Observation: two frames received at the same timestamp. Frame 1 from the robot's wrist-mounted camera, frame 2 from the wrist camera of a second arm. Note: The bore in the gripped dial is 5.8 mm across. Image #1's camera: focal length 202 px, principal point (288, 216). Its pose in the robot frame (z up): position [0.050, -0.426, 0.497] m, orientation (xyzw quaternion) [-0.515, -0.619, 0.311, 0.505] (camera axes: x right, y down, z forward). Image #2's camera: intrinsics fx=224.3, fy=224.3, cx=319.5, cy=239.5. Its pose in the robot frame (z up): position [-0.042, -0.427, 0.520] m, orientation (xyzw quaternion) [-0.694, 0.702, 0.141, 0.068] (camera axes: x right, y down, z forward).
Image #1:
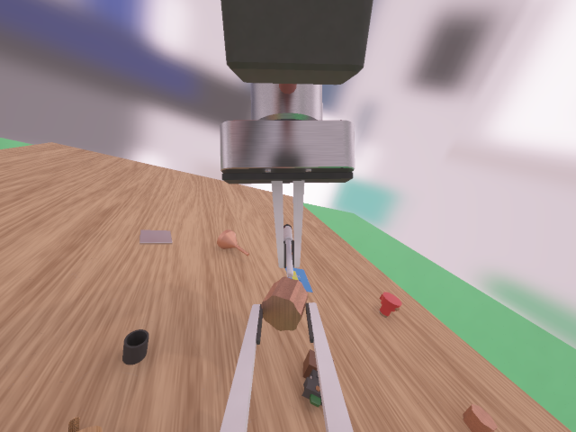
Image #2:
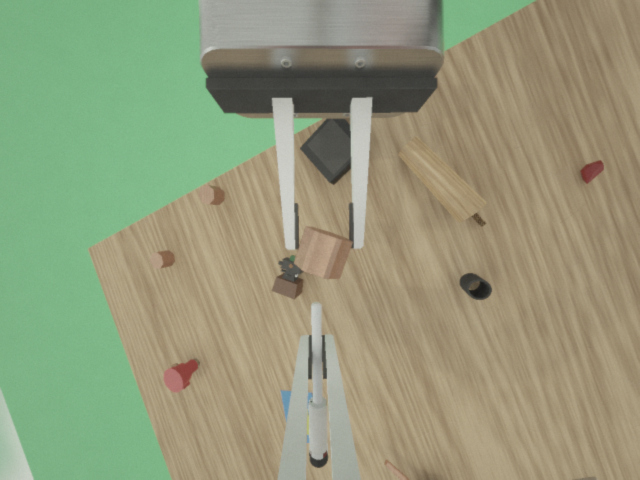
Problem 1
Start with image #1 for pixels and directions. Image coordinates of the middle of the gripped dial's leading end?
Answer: (290, 292)

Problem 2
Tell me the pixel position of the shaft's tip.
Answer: (290, 275)

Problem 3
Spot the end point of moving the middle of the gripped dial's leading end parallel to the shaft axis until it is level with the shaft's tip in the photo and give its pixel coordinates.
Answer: (289, 276)

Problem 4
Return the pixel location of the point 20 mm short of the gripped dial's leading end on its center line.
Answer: (281, 312)

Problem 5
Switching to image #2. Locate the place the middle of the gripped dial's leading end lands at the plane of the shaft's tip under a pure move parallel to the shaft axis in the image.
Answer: (317, 302)

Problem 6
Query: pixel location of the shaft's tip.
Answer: (316, 302)

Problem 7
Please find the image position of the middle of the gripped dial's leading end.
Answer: (317, 269)

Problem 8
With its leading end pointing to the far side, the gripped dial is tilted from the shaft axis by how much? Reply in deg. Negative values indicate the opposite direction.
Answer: 4

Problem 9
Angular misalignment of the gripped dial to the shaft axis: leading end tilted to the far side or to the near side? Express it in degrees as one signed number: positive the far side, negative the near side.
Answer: 4

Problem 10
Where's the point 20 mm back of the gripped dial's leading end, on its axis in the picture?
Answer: (328, 236)

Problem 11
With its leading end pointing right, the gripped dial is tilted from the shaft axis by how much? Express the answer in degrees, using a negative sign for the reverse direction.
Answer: -19

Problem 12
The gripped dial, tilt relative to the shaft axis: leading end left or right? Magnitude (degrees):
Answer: left, 19°

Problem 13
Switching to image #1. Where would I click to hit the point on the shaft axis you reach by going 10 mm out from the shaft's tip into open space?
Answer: (290, 283)

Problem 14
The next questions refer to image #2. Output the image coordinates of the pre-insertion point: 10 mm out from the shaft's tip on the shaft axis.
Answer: (316, 285)

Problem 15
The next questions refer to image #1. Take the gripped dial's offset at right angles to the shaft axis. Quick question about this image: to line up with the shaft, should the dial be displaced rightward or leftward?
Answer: It should be displaced rightward.

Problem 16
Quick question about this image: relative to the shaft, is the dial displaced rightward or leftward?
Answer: It's displaced leftward.
